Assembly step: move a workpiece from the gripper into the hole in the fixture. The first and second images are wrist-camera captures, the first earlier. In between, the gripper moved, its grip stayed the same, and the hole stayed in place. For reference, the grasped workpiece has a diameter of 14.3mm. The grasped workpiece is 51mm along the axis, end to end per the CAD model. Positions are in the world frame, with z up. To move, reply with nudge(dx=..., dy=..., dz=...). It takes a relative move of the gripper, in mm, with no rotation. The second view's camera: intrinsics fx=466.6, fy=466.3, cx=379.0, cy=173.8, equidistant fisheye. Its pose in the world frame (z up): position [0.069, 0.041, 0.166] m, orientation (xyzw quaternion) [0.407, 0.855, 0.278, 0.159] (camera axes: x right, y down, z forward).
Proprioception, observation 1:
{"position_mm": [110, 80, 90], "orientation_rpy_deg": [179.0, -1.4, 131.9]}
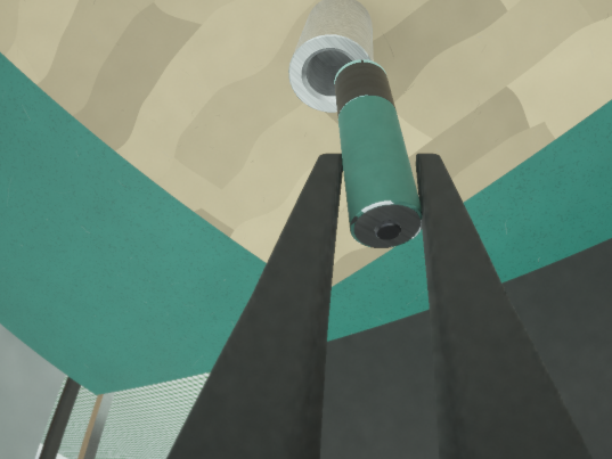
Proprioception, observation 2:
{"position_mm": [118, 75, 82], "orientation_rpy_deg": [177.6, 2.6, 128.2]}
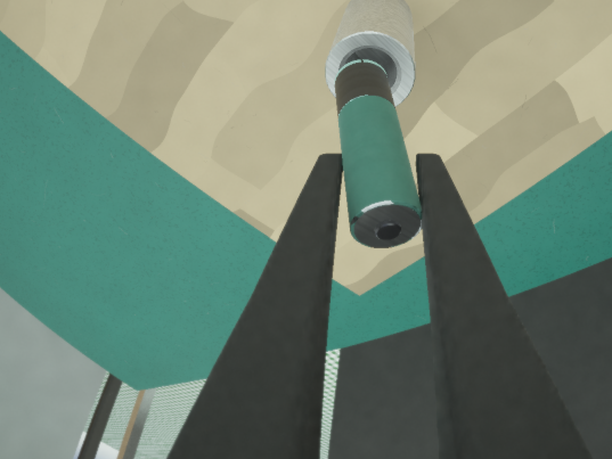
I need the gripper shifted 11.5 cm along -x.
nudge(dx=-115, dy=0, dz=0)
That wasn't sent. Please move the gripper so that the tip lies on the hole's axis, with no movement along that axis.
nudge(dx=-1, dy=2, dz=0)
